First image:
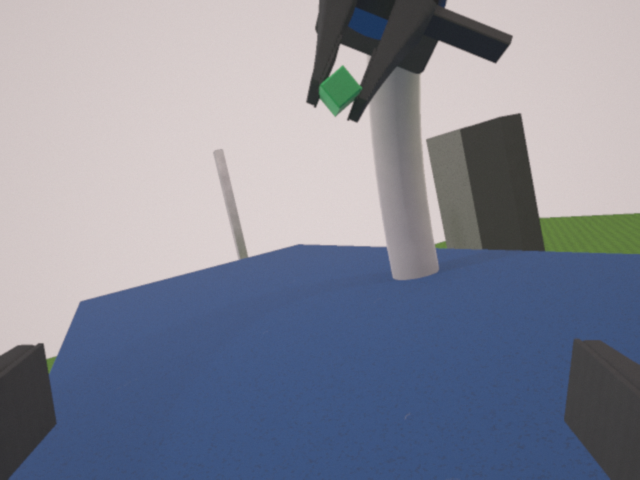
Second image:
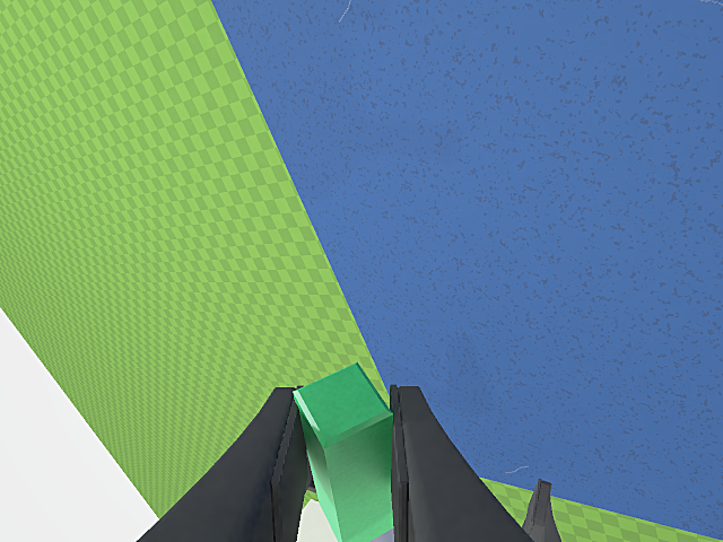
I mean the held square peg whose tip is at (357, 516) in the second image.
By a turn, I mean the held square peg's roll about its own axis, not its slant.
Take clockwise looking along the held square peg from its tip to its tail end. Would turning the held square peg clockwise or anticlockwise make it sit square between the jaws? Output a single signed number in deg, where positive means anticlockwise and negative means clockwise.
28

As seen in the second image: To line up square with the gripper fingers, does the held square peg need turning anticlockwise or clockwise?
clockwise

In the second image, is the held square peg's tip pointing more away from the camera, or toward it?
away
